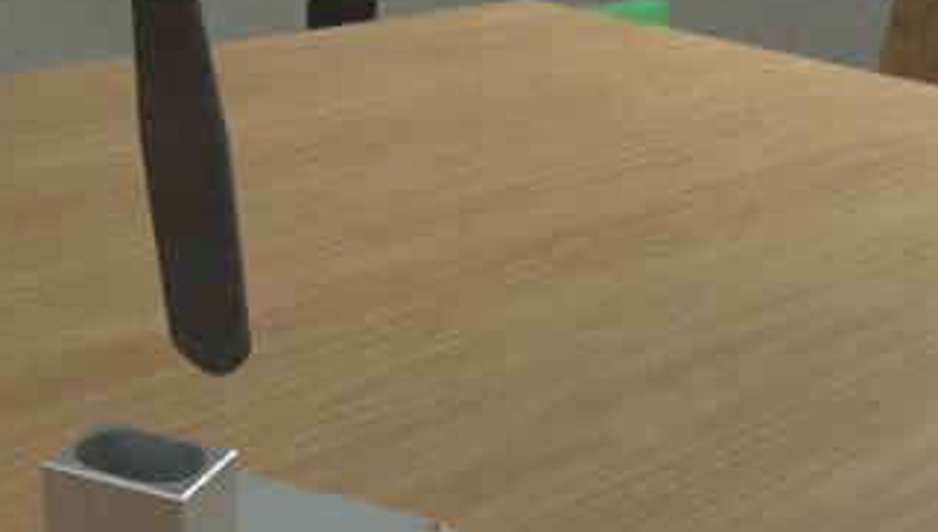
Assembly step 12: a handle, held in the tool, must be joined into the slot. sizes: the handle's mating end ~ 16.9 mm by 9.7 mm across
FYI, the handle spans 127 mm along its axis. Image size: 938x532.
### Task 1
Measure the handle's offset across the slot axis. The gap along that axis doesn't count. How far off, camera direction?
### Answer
31 mm too far from the camera.
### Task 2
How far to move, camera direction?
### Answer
31 mm toward the camera.
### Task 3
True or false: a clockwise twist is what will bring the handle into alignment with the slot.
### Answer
False
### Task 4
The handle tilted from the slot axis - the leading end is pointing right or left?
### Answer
Right
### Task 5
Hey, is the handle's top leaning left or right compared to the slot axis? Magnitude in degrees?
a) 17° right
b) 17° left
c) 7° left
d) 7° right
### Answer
c
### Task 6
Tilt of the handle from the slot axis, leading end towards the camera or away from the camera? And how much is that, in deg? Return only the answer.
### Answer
11° away
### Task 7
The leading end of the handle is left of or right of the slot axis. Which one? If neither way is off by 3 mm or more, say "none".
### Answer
Right
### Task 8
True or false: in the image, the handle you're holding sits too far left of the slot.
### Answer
False
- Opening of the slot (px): [139, 455]
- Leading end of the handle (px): [213, 362]
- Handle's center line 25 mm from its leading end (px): [197, 240]
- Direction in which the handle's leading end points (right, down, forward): [0.08, 0.75, 0.65]
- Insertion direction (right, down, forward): [-0.02, 0.87, 0.50]
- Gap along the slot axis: 3 mm
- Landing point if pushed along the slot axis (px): [213, 375]
